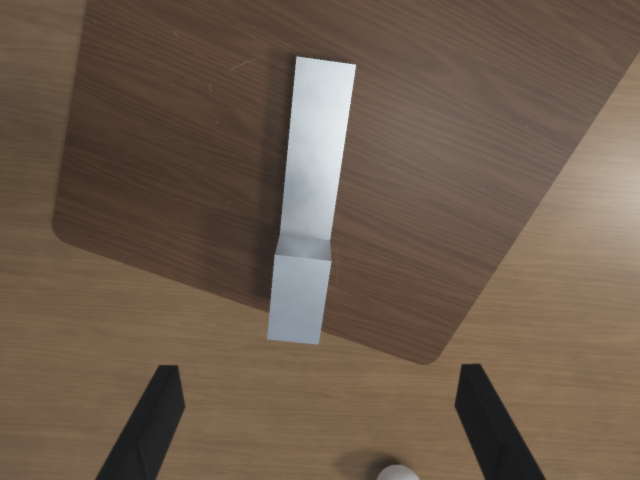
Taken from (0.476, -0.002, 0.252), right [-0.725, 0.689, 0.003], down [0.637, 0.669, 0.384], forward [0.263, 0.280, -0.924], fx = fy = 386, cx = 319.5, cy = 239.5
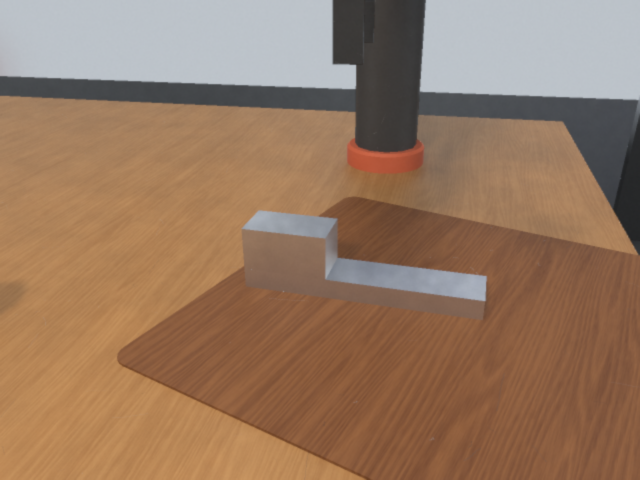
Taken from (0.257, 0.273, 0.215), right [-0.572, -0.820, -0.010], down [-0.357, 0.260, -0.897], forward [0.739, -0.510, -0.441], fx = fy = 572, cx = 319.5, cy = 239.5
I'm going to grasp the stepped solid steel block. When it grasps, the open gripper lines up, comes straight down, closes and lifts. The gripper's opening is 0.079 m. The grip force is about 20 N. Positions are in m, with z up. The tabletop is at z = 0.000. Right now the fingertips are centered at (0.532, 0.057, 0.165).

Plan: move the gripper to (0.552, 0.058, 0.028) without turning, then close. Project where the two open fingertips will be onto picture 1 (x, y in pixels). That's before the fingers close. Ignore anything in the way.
(235, 244) and (360, 243)

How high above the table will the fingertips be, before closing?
0.028 m

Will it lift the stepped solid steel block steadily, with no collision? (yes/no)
yes

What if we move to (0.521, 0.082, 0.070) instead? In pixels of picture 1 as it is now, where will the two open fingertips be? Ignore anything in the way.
(291, 269) and (441, 268)

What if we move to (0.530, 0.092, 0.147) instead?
(281, 401) and (503, 401)
